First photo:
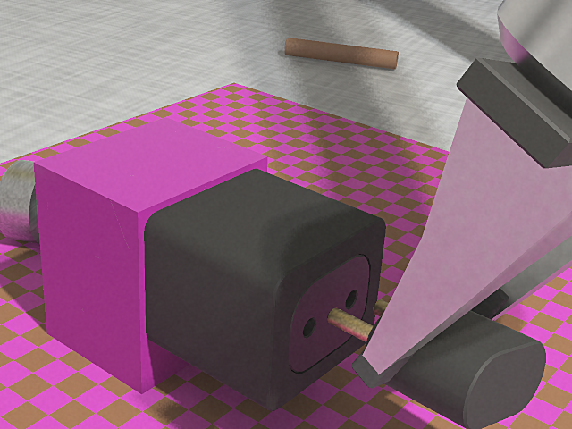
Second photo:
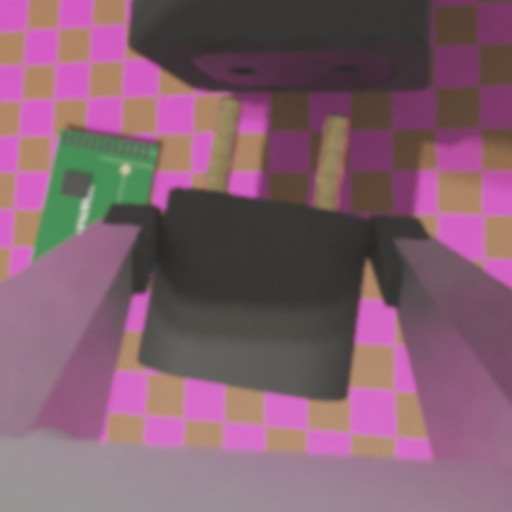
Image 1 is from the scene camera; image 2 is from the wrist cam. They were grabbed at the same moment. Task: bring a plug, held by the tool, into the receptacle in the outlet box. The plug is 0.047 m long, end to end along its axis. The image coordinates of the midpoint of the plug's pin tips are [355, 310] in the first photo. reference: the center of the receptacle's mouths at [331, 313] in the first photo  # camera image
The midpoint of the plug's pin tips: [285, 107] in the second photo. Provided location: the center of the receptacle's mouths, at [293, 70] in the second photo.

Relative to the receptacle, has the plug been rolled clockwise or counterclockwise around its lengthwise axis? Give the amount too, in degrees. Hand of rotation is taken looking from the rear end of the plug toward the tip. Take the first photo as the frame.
15 degrees clockwise

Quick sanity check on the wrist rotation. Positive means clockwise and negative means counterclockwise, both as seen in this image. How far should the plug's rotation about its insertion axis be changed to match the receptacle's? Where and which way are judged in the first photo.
-15°

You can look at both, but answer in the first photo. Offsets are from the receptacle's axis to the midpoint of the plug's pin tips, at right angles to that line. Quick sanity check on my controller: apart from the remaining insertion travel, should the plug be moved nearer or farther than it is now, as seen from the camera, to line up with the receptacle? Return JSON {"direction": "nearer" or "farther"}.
{"direction": "farther"}

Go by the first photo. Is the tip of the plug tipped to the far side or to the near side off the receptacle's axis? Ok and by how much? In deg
7 degrees to the far side

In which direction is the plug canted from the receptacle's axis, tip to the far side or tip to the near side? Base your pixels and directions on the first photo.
far side

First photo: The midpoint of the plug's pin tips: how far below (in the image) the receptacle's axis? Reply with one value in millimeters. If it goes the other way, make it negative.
-3

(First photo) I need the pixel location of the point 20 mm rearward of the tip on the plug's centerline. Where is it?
[415, 340]

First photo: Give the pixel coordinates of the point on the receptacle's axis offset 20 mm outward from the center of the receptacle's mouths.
[393, 343]

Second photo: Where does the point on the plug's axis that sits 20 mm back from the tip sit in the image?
[267, 220]

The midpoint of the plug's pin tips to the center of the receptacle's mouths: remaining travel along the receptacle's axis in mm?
8 mm

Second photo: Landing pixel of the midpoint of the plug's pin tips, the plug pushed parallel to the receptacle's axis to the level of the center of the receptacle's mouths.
[286, 65]

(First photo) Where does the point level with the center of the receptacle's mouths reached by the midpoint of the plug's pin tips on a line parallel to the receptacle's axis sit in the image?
[331, 299]

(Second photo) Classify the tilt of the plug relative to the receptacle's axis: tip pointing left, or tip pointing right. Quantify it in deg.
7 degrees right

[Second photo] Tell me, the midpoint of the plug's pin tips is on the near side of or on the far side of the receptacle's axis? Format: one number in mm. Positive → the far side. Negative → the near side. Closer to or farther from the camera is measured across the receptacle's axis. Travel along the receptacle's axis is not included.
-4

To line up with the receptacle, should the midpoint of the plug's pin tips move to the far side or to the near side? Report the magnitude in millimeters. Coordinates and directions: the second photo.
4 mm to the far side
